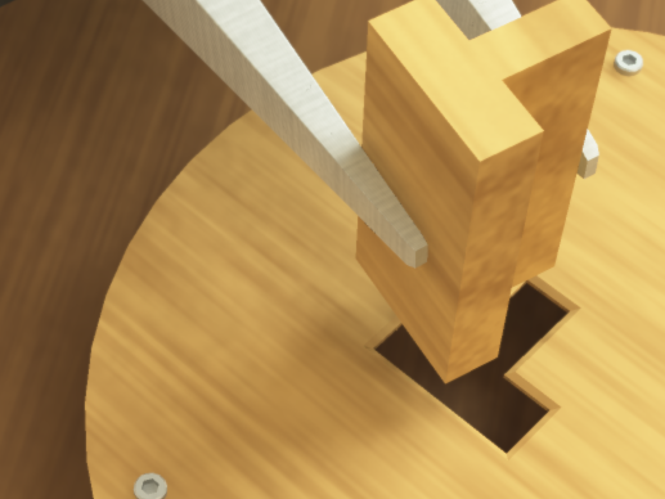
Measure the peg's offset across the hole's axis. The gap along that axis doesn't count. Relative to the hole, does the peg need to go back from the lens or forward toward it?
Forward toward the lens, 2 mm.

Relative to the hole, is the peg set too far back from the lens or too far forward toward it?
Too far back from the lens, 2 mm.

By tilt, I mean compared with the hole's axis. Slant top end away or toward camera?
away

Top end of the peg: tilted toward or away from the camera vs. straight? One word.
toward

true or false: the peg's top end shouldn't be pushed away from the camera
false

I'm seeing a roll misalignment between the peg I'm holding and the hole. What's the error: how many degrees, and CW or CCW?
16.7° CW

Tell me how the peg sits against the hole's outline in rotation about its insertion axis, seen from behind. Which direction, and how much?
Clockwise, 16.7 degrees

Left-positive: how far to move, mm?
-5 mm

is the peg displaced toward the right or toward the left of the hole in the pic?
toward the left

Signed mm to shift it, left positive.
-5 mm
